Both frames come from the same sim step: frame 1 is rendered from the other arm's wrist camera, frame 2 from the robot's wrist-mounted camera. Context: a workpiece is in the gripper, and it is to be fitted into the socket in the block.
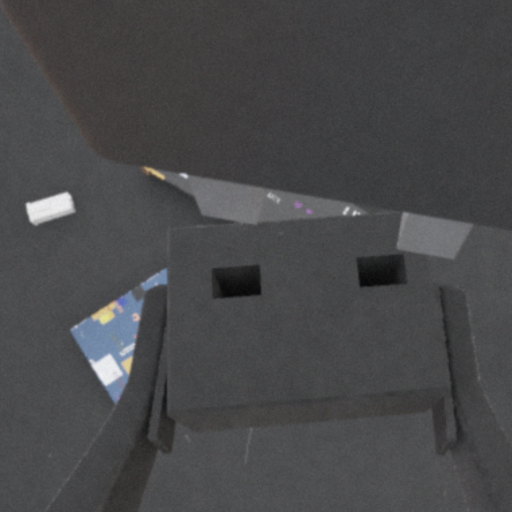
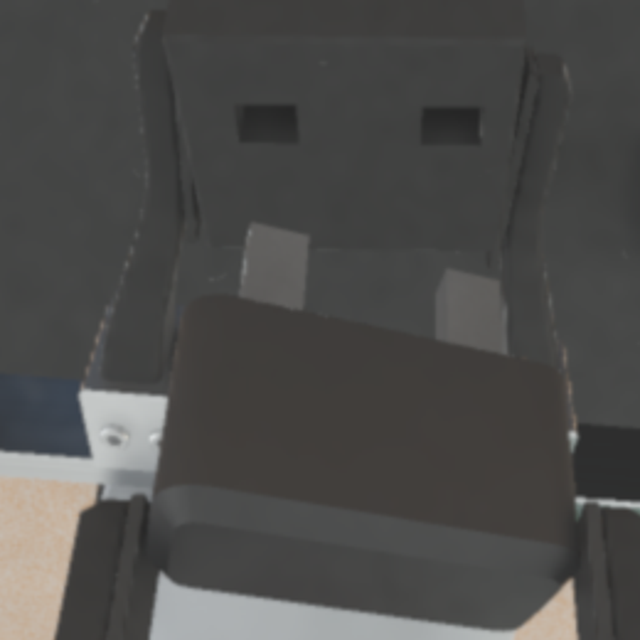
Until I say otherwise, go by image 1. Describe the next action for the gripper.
Twist the workpiece 16° anticlockwise, as seen from its back end. Shift the workpiece 2 mm to the left and 3 mm further from the camera. Then slide it straight in.
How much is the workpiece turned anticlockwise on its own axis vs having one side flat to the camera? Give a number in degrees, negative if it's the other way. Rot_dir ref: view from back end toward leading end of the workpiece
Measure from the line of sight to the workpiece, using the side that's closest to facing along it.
-8
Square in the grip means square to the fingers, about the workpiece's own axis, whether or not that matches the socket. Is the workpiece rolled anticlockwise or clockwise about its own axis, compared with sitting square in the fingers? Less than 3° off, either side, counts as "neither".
clockwise
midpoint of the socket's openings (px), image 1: (309, 276)
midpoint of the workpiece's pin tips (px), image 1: (329, 223)
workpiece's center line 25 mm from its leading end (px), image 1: (340, 25)
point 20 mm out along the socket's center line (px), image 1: (307, 201)
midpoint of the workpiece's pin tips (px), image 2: (374, 262)
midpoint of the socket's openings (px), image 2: (359, 125)
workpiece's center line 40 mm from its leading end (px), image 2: (363, 576)
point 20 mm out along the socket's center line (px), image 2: (353, 245)
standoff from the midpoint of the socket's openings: 20 mm
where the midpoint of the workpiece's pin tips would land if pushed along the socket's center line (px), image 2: (378, 146)
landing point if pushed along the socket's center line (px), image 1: (325, 291)
